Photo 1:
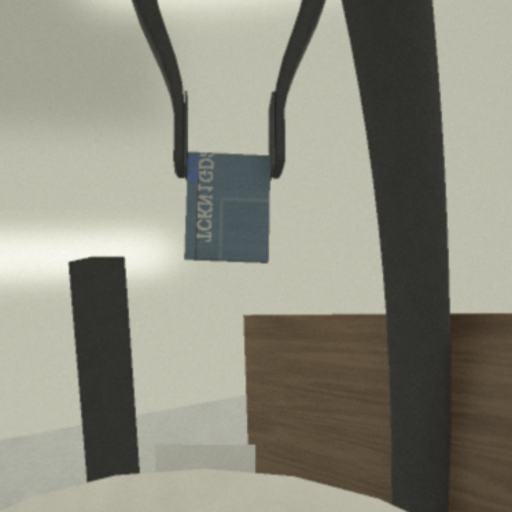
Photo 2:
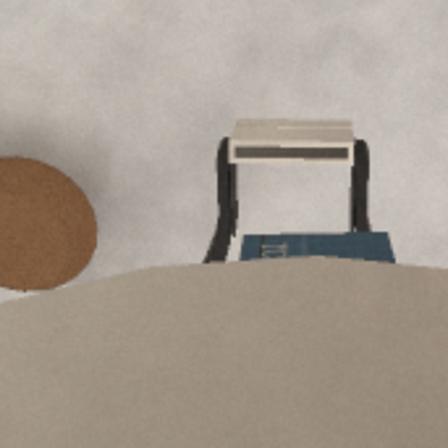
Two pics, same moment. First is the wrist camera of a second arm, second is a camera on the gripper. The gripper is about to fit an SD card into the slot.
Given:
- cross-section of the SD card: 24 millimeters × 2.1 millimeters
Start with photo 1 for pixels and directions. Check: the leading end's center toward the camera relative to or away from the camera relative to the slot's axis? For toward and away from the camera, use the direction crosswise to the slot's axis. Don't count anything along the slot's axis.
Toward

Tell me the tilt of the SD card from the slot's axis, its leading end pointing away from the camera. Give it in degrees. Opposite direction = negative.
0

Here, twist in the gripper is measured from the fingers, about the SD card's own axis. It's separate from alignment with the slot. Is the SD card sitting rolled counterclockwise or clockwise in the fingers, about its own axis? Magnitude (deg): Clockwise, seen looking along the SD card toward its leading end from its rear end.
Counterclockwise, 2 degrees

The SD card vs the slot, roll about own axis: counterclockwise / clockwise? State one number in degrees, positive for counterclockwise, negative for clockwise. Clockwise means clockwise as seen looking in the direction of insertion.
2

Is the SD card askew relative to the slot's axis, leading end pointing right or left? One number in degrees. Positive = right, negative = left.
-1
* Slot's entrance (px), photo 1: [205, 444]
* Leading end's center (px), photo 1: [226, 260]
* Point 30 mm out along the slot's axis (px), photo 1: [205, 337]
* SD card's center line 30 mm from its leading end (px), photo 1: [228, 161]
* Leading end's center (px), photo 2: [315, 238]
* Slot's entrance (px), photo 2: [291, 152]
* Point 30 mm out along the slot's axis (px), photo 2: [286, 191]
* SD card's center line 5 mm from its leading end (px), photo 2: [316, 248]
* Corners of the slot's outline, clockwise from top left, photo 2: [234, 146], [348, 148], [347, 159], [234, 157]
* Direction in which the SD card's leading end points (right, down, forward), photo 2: [0.00, -0.20, 0.98]
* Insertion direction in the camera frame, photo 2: [0.02, -0.20, 0.98]
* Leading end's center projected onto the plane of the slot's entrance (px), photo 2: [317, 161]
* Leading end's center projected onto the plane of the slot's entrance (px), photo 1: [226, 444]
